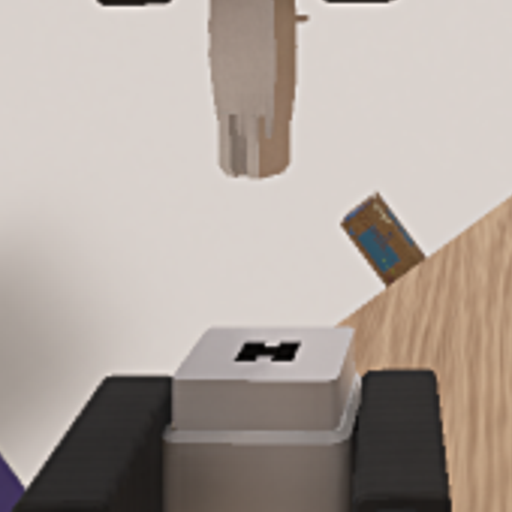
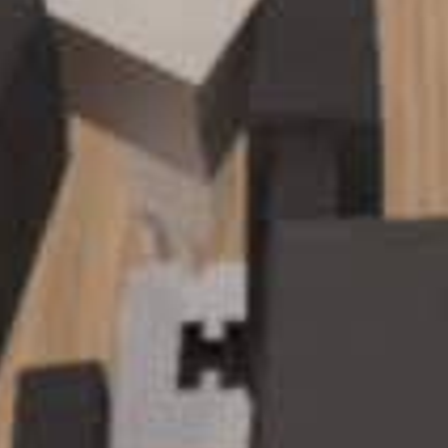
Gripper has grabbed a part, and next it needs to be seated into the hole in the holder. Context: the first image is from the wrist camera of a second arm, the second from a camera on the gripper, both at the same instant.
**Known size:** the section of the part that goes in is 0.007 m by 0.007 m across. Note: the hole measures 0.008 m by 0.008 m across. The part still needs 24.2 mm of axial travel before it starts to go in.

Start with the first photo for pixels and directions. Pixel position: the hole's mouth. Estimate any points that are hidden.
[268, 351]
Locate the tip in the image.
[255, 174]
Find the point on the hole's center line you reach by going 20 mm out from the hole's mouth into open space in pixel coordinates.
[265, 206]
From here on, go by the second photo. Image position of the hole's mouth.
[211, 354]
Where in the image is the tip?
[187, 246]
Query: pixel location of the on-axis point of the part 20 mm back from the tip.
[175, 147]
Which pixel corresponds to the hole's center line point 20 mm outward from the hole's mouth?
[202, 270]
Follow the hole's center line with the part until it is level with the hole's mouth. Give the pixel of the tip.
[199, 350]
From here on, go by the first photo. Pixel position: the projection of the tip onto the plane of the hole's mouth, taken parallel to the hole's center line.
[258, 350]
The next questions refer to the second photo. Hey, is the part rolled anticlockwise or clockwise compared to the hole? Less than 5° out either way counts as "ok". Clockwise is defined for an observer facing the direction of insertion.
Clockwise
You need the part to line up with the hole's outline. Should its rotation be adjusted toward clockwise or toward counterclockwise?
It should be adjusted toward counterclockwise.
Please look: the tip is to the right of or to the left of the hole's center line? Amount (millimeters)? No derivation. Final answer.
1.3 mm left
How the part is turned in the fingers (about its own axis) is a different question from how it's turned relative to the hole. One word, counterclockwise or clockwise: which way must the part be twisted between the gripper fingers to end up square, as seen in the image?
counterclockwise
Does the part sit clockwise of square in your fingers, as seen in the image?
Yes
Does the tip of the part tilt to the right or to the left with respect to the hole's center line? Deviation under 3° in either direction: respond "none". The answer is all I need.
none
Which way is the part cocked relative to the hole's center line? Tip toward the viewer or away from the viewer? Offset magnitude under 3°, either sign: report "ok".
ok
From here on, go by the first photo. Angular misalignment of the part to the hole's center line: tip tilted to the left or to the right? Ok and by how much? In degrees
0°
